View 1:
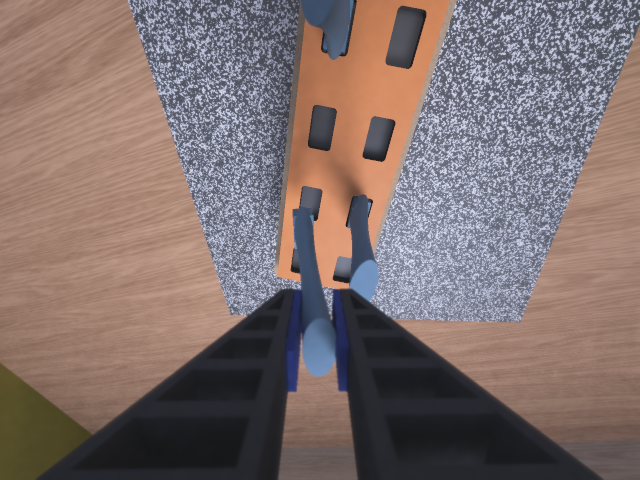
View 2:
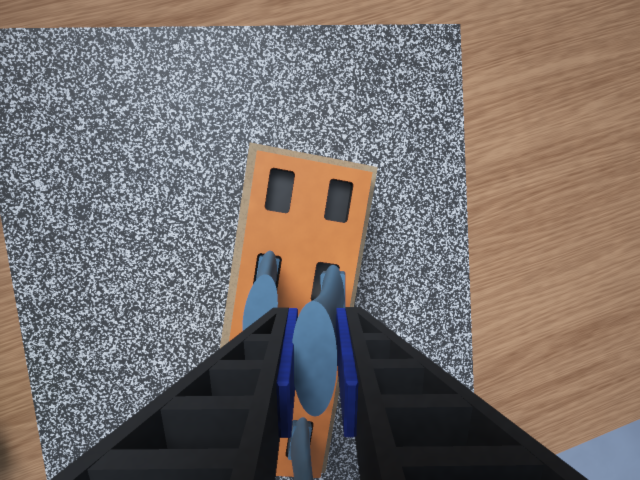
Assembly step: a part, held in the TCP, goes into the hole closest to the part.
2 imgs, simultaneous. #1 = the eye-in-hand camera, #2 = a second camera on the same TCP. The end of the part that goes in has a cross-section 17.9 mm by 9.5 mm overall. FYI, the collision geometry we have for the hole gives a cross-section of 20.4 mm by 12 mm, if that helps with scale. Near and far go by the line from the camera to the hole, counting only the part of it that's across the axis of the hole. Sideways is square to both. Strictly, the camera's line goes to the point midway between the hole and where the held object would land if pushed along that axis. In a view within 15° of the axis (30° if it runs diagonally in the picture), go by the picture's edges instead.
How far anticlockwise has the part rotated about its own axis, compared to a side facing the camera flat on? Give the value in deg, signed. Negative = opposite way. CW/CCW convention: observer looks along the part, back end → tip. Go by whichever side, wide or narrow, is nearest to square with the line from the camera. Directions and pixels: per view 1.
-5
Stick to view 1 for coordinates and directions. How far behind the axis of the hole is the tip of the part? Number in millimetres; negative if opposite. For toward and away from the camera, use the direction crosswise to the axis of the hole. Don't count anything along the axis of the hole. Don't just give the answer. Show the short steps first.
View 1: tip at [302, 224], hole at [309, 204]
View 2: tip at [334, 291], hole at [325, 283]
Let g be the gap along the axis, d the offset away from view 1's camera, and s the offset to the right in view 1
s ≈ 0.2 mm
In view 1 it looks 10.6 mm out along the axis: 0.39 g + 0.92 d = 10.6
In view 2 it looks 5.2 mm out along the axis: 0.24 g - 0.54 d - 0.81 s = 5.2
Solving: g = 24.7 mm, d = 1.0 mm
Answer: 1.0
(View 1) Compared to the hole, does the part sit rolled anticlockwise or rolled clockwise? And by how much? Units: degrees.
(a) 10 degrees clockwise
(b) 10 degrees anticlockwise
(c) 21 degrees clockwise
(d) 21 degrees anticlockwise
b
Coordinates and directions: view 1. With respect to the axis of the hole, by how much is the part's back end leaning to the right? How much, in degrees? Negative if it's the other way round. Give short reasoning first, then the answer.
Tip at [302, 224]
50 mm back along its center line: [311, 292]
If it were straight, that would be at [277, 288]
The difference has a component of 33.2 px to the right
At about 2.96 px/mm, that's 33.2 / 2.96 = 11.2 mm
Its back end leans asin(11.2 / 50) = 13° that way, so its tip points to the left
Answer: 13
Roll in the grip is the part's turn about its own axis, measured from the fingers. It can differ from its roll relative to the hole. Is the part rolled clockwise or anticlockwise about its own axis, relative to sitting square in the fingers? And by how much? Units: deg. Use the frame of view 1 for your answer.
0 degrees
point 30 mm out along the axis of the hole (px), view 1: [301, 226]
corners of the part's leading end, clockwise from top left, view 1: [292, 208], [311, 208], [311, 238], [294, 239]
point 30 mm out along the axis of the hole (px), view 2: [335, 297]
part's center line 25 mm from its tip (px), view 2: [330, 305]
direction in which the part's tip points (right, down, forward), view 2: [0.10, -0.05, 0.99]
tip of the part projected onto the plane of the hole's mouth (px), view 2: [325, 280]
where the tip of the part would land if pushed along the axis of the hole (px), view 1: [309, 205]
